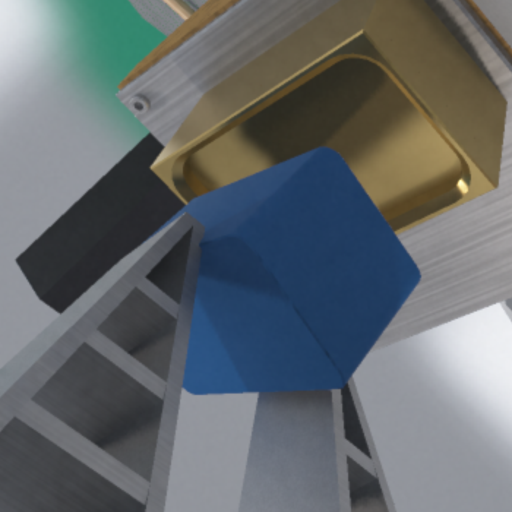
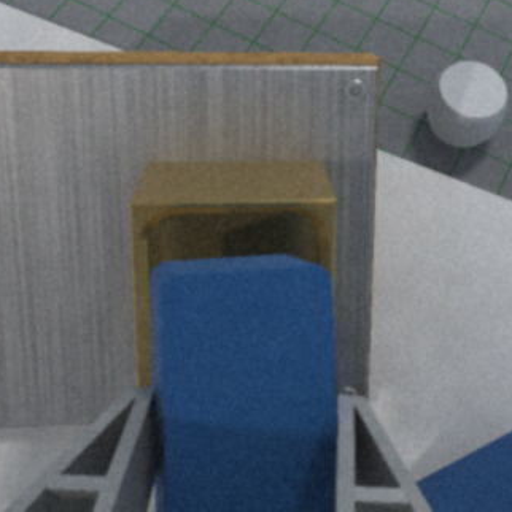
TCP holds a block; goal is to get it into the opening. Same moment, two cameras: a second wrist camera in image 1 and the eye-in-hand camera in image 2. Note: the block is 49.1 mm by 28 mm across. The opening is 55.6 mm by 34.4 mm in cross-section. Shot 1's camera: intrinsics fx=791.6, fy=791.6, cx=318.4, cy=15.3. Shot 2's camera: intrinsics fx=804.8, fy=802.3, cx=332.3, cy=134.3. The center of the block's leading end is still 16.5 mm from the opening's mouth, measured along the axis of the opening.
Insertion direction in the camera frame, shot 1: [0.26, -0.45, 0.85]
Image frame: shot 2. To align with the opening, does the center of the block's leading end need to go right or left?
Right
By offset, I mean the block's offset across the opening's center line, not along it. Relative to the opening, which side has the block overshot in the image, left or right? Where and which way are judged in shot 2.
Left
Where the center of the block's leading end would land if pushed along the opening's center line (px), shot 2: (230, 347)
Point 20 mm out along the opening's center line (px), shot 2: (234, 396)
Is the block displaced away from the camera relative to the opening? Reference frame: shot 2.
Yes
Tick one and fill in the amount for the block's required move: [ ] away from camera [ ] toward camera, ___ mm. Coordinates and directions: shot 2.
Toward camera, 0.8 mm
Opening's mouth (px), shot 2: (235, 343)
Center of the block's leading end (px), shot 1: (294, 236)
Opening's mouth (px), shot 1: (311, 178)
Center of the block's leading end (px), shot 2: (229, 390)
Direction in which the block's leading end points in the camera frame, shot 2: [-0.29, 0.07, 0.96]
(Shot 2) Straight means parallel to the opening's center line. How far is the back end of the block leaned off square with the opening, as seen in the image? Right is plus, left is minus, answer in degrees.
10°
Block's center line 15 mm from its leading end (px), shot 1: (242, 291)
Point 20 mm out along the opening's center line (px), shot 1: (281, 247)
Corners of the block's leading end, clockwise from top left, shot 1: (187, 200), (332, 141), (429, 281), (264, 310)
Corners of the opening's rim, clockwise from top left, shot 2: (145, 217), (321, 214), (316, 458), (154, 466)
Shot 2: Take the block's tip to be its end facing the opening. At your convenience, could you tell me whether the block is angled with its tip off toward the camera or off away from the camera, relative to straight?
Away
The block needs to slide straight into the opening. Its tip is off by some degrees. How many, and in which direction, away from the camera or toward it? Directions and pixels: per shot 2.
17 degrees, away from the camera.
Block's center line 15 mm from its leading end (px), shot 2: (243, 411)
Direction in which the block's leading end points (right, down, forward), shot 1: [0.57, -0.44, 0.70]
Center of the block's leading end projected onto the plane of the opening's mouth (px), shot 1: (317, 180)
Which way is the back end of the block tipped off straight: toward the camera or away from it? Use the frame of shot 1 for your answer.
The back end is tipped away from the camera.
